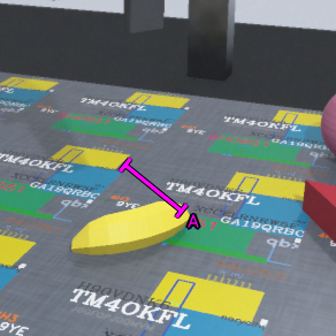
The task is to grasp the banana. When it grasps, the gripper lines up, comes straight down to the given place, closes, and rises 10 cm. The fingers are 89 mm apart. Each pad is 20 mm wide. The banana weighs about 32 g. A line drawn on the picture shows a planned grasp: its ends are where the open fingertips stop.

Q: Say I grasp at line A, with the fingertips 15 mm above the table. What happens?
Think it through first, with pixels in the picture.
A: Open fingertips: (125, 165) and (181, 210)
Way in: a finger hits the banana at (172, 207).
Answer: A finger hits the banana on the way in.
